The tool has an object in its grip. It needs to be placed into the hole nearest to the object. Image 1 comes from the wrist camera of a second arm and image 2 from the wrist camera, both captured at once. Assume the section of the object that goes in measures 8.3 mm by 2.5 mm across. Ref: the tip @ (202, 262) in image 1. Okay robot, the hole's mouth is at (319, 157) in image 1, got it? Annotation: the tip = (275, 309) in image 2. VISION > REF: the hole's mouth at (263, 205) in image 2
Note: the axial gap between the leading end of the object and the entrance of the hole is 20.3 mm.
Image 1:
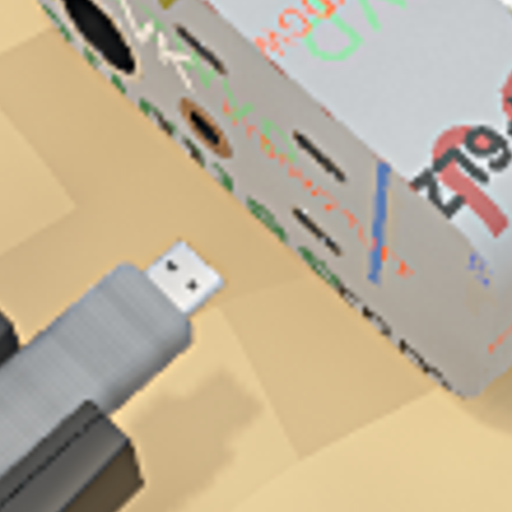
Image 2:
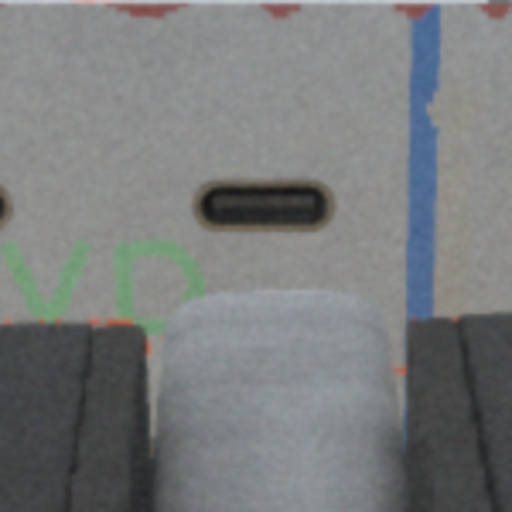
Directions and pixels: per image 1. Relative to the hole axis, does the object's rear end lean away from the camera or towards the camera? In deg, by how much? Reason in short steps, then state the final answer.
If it were straight, the object would be seen about 74° from end-on
It's seen about 74° from end-on
Its rear end leans 74 - 74 = 0°
Answer: 0°
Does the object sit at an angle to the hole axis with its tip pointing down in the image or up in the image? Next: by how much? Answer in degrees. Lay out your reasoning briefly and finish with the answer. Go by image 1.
Tip at (202, 262)
30 mm back along its center line: (14, 427)
If it were straight, that would be at (14, 427)
The difference has a component of 0.0 px down in the image
At about 8.63 px/mm, that's 0.0 / 8.63 = 0.0 mm
Its rear end leans asin(0.0 / 30) = 0° that way
Answer: 0°
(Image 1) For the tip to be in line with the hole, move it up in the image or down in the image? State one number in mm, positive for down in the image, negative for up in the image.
-0.3
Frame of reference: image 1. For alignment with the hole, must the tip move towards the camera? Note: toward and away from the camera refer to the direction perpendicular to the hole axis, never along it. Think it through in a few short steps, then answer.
Image 1: tip at (202, 262), hole at (319, 157)
Image 2: tip at (275, 309), hole at (263, 205)
Let g be the gap along the axis, d the offset away from image 1's camera, and s the offset downward in image 1
s ≈ 0.3 mm
In image 1 it looks 18.9 mm out along the axis: 0.94 g + 0.33 d = 18.9
In image 2 it looks 6.0 mm out along the axis: 0.32 g + 0.89 d + 0.32 s = 6.0
Solving: g = 20.3 mm, d = -0.7 mm
Answer: no
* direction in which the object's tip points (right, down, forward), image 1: [0.71, -0.63, 0.33]
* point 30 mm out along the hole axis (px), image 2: (266, 383)
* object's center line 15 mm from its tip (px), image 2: (278, 412)
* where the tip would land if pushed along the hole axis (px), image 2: (272, 196)
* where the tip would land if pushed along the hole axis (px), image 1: (322, 157)
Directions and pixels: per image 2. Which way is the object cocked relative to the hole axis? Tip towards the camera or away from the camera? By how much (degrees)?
0°
